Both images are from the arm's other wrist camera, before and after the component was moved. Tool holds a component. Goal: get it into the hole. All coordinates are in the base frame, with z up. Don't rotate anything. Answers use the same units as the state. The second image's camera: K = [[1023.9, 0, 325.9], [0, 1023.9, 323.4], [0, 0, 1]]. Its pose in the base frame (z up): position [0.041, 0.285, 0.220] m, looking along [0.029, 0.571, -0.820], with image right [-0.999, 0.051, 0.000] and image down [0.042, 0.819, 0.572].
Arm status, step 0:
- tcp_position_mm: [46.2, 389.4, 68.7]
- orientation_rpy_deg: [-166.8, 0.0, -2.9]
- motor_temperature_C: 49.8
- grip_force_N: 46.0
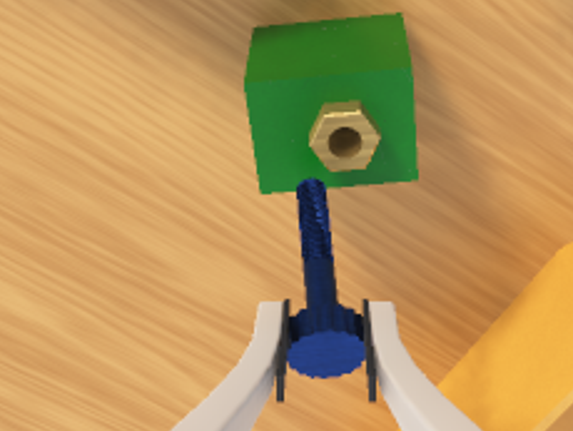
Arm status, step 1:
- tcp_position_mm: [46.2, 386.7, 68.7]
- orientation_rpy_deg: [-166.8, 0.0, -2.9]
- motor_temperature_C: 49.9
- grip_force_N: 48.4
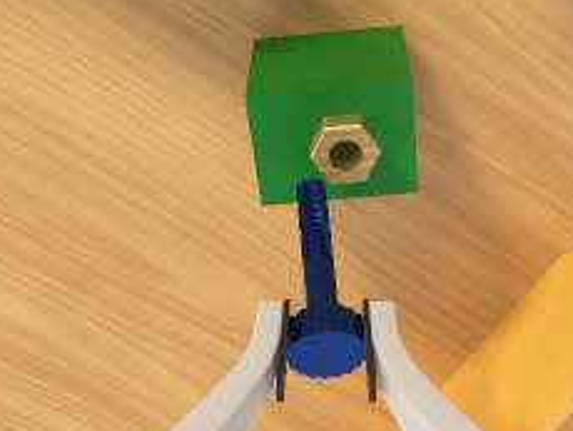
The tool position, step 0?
[46.2, 389.4, 68.7]

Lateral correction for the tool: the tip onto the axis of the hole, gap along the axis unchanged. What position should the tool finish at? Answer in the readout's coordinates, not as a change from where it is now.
[39.1, 380.6, 68.7]

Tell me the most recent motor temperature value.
49.9 C
